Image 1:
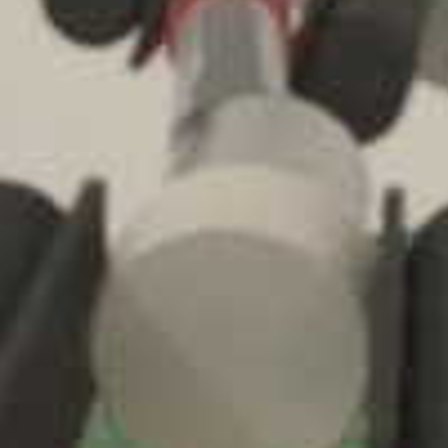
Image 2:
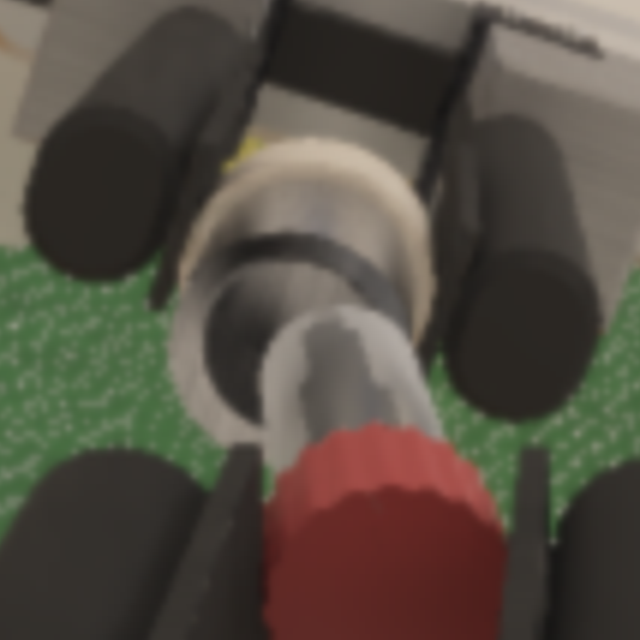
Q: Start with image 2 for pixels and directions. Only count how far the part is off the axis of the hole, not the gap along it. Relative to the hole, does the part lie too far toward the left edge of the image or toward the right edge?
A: It lies too far toward the right edge.

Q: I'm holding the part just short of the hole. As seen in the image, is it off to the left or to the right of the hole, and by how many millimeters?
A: To the right, 4.2 mm

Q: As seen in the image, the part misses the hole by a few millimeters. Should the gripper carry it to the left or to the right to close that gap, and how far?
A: To the left, 4.2 mm

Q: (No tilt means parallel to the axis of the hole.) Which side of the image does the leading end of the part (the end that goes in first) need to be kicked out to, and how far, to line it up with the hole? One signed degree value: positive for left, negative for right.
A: -6°

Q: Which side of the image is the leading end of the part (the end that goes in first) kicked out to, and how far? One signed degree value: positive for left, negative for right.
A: 6°
